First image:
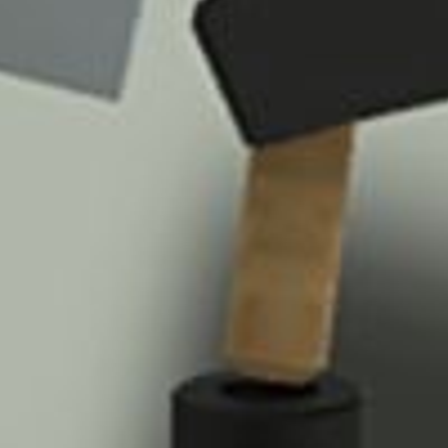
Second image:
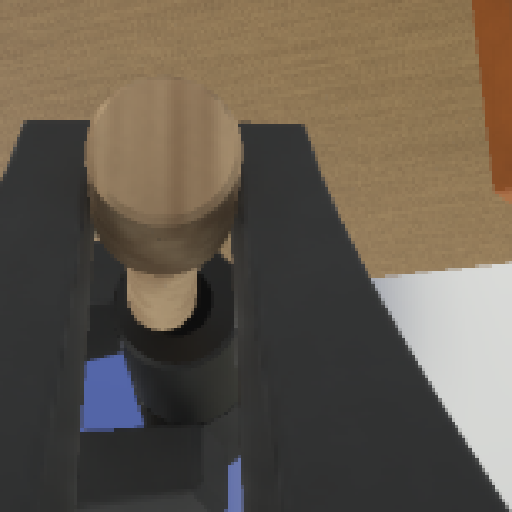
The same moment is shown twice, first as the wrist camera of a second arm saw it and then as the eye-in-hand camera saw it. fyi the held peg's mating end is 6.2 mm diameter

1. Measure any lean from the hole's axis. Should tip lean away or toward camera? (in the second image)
toward

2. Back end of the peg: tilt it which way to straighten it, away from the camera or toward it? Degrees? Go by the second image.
Away from the camera, 8.7°

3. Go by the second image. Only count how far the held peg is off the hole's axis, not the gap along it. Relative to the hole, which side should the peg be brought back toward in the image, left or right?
Right

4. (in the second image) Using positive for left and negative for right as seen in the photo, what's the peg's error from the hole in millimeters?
+1 mm

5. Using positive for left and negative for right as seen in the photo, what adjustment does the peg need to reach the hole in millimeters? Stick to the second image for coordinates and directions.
-1 mm

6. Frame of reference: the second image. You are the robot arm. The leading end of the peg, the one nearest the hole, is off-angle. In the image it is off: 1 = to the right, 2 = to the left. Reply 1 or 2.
2
